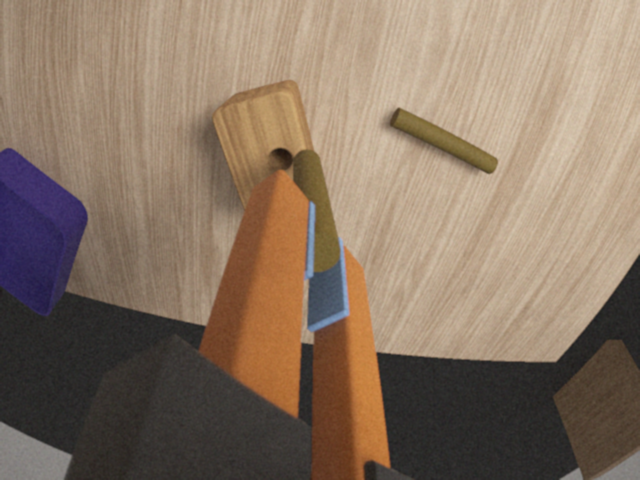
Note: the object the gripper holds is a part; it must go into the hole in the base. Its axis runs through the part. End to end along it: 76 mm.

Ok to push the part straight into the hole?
No. Swing the part's tail end 3.9 degrees to the left and 4.8 degrees further from the camera, pivoting on its tip. Shift the part 13 mm to the left and 11 mm further from the camera. Then slide it straight in.
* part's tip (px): (306, 162)
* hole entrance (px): (280, 160)
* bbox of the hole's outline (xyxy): [267, 148, 292, 171]
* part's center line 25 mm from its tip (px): (309, 182)
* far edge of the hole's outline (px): (277, 171)
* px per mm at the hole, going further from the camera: 1.7
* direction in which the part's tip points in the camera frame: [-0.07, -0.51, 0.85]
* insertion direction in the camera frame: [0.02, -0.57, 0.82]
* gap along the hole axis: 21 mm
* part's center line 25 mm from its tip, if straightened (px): (303, 186)
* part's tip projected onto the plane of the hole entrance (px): (308, 146)
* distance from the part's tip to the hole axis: 17 mm
